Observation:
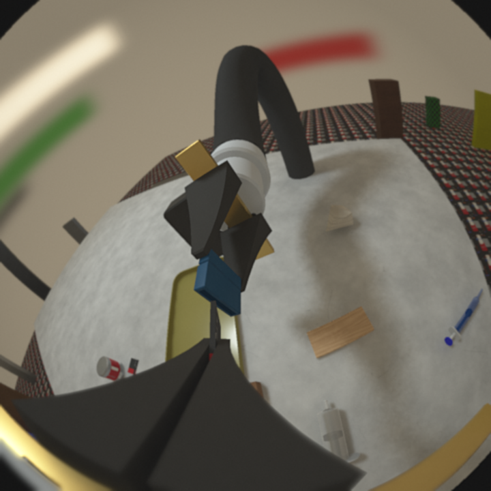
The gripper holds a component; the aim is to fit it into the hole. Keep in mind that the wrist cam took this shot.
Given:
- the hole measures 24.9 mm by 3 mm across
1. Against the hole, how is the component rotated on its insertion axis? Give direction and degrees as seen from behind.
Clockwise 31.6°
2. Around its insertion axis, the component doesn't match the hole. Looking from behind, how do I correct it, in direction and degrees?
Counter-clockwise by 31.6°
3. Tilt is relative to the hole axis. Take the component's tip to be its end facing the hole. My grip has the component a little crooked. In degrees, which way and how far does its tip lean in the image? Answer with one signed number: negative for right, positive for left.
3.3°
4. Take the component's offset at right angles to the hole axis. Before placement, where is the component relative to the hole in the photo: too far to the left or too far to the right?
It's too far to the left.
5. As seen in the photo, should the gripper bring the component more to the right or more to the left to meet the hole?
It should bring it more to the right.
